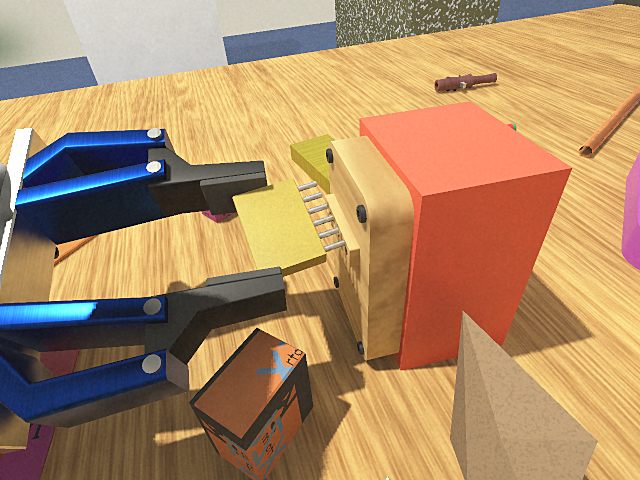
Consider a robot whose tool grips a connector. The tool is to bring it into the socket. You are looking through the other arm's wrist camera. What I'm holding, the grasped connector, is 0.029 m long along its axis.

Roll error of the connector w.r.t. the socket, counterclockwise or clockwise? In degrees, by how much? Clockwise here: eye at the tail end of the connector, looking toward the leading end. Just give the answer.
22° clockwise

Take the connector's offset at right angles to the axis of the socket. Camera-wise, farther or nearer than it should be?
Nearer

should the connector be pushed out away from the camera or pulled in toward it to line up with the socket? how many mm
pushed out away from the camera, 4.4 mm

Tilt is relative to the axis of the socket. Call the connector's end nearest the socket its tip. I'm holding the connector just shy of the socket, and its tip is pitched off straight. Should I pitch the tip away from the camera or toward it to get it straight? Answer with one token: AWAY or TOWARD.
TOWARD

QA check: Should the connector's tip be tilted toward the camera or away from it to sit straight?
The tip should be tilted 2° toward the camera.

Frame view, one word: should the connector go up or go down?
down

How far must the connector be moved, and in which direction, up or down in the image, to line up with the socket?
6.2 mm down

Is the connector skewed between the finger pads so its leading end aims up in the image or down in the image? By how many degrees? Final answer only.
10° up

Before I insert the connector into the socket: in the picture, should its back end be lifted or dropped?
Lifted

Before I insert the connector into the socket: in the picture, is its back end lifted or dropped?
Dropped
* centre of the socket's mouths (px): x=336, y=228
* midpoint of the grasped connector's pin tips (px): x=329, y=211
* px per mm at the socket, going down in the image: 2.8
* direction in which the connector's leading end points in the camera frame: [0.93, -0.32, 0.17]
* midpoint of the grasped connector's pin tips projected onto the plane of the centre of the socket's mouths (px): x=335, y=210
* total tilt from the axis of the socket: 8°
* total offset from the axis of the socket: 7.6 mm
